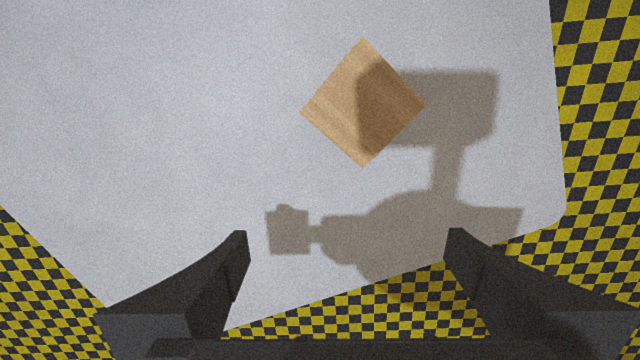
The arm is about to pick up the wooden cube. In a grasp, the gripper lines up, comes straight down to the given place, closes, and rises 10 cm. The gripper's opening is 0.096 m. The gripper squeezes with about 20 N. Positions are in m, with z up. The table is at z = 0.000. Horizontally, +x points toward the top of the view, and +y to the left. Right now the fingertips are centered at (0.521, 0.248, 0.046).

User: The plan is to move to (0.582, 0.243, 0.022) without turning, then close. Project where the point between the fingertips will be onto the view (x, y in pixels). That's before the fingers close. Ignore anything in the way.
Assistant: (357, 110)

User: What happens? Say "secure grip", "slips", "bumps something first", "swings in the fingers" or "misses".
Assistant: secure grip
